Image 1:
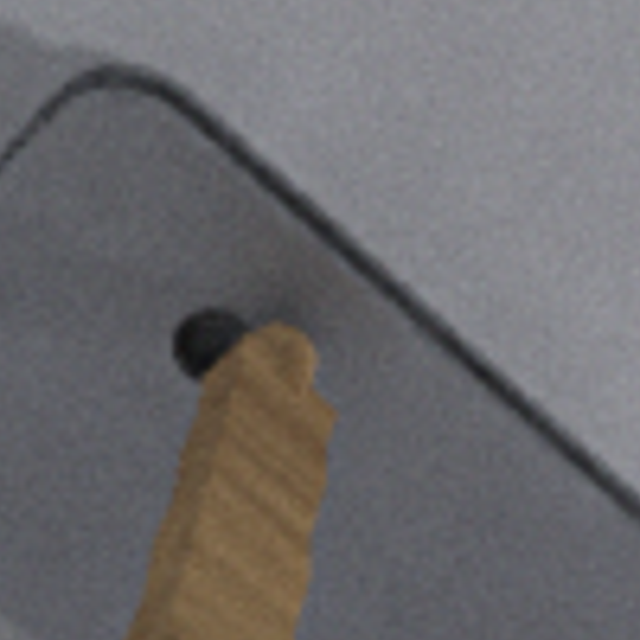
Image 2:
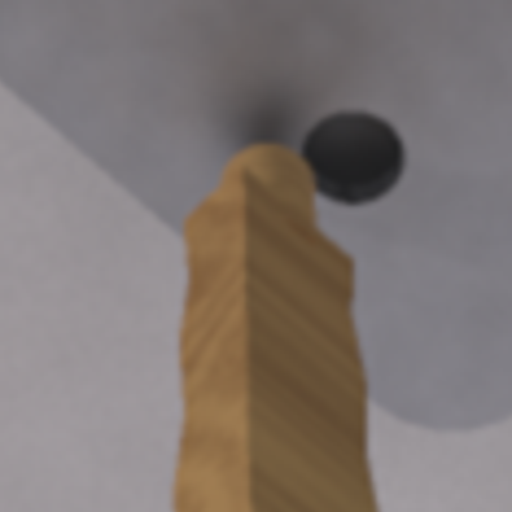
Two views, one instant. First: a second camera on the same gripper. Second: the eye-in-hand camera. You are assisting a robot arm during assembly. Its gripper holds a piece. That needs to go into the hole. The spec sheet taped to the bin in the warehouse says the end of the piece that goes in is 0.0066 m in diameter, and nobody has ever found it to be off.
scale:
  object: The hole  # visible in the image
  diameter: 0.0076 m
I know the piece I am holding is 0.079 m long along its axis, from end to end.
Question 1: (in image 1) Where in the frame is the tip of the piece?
(279, 357)

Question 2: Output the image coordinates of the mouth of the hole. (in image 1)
(213, 347)

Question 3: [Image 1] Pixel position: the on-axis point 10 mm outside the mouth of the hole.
(206, 390)

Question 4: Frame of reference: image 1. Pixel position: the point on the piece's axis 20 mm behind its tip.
(257, 450)

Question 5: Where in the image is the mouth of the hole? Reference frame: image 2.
(352, 158)

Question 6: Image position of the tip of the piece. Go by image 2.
(266, 184)

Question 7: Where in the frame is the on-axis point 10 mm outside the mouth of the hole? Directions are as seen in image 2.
(352, 222)

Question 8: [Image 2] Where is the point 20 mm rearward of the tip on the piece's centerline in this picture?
(272, 328)

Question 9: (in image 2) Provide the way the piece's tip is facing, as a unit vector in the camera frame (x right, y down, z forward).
[-0.07, -0.36, 0.93]

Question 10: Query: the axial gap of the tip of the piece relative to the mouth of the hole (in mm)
3.6

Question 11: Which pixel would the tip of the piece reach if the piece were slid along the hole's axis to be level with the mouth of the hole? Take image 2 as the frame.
(268, 162)

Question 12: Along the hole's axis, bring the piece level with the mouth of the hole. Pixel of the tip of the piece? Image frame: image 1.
(280, 342)

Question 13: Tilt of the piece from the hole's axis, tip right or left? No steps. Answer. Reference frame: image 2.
Left

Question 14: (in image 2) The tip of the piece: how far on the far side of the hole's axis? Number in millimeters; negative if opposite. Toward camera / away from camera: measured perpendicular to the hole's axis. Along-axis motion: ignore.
0.6

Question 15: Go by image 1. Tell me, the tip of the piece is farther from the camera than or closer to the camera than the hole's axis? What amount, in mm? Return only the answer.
1.4 mm closer

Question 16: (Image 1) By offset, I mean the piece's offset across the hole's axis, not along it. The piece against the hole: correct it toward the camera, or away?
away
